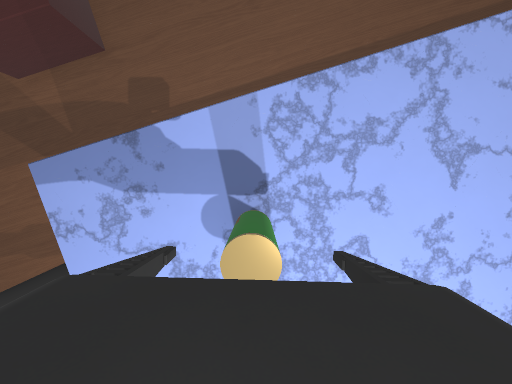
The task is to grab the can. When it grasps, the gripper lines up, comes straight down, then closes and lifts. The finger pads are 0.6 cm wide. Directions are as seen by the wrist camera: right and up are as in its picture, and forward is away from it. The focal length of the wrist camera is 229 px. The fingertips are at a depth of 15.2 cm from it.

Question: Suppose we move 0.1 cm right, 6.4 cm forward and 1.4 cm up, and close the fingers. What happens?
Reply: The fingers miss it, and close on air.
